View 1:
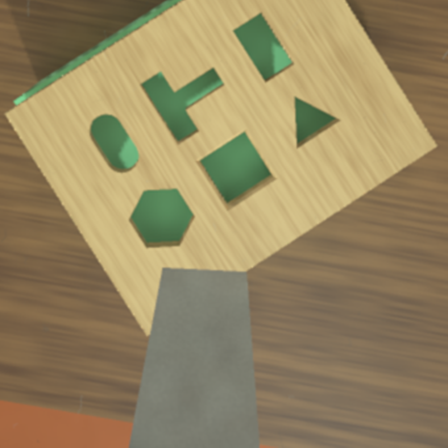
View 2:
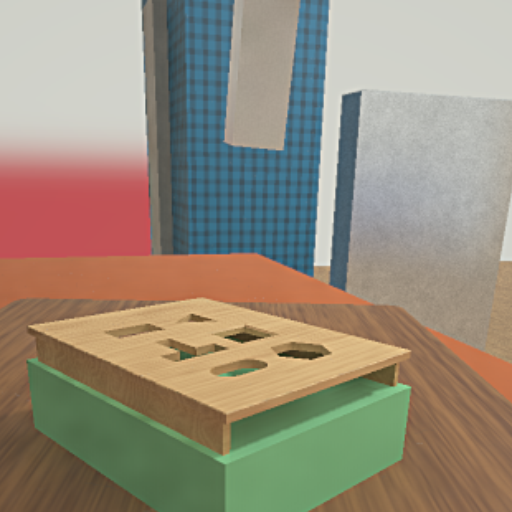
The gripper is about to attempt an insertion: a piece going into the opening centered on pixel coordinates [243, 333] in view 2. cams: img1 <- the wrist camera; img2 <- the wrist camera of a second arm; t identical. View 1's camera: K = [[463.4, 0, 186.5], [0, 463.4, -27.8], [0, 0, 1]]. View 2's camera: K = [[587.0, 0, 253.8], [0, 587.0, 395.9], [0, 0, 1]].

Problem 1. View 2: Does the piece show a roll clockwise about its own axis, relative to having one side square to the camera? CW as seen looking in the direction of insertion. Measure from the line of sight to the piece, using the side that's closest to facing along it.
No
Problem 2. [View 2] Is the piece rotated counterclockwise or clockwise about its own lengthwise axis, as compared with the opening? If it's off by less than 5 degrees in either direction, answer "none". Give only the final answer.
Clockwise
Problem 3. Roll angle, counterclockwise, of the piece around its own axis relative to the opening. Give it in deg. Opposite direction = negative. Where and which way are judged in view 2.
-32
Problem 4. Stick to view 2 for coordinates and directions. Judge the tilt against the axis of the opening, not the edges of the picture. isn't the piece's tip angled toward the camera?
no
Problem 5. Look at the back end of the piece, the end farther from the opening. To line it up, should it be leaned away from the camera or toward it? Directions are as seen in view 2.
Away
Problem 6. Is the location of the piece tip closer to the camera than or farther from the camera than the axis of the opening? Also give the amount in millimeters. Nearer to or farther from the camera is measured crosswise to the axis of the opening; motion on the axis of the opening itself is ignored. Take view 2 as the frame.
Closer, 17.9 mm
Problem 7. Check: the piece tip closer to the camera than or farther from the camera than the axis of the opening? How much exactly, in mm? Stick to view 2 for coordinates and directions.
Closer, 17.9 mm
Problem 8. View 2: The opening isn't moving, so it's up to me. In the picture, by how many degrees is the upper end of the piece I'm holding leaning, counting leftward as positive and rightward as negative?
-4°
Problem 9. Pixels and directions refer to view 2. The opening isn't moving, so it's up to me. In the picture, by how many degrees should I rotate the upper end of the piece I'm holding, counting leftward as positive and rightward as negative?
4°
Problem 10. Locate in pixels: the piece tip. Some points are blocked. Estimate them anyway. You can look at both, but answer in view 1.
[204, 309]
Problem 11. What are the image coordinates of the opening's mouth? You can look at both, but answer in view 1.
[236, 169]
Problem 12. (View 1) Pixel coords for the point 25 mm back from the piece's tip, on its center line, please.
[198, 416]
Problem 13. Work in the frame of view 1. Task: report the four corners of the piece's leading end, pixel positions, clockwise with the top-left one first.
[162, 267], [246, 271], [246, 352], [162, 347]
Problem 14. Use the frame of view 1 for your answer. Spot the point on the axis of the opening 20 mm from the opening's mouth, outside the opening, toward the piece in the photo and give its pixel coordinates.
[243, 192]
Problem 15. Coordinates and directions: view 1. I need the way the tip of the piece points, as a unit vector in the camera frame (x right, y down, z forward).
[0.08, -0.05, 1.00]
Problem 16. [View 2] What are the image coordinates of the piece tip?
[252, 146]
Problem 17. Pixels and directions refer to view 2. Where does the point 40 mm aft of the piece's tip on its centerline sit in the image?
[263, 27]
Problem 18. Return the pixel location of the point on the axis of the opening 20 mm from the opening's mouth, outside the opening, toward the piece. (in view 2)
[243, 290]
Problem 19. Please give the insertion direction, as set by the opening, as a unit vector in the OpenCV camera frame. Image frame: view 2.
[-0.02, 0.93, 0.36]
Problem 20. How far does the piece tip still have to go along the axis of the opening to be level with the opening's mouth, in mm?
80.5 mm
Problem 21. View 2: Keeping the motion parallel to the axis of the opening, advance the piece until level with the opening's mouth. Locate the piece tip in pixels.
[248, 344]
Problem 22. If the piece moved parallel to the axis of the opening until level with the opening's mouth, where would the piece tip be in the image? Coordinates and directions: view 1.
[192, 167]
